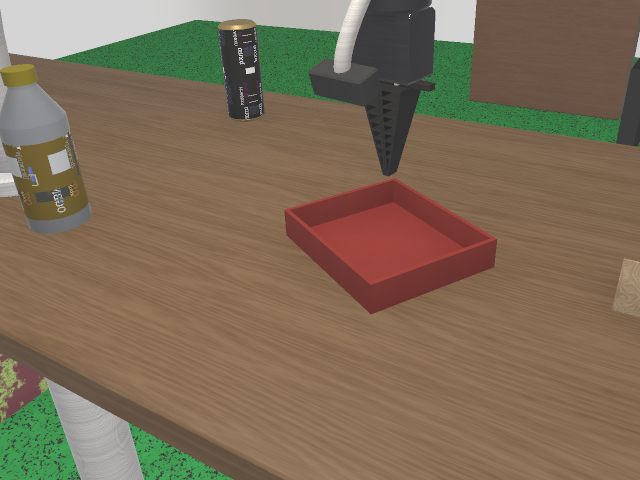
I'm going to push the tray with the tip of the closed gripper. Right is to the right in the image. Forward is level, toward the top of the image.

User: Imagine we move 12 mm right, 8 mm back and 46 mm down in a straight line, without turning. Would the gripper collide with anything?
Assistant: Yes.
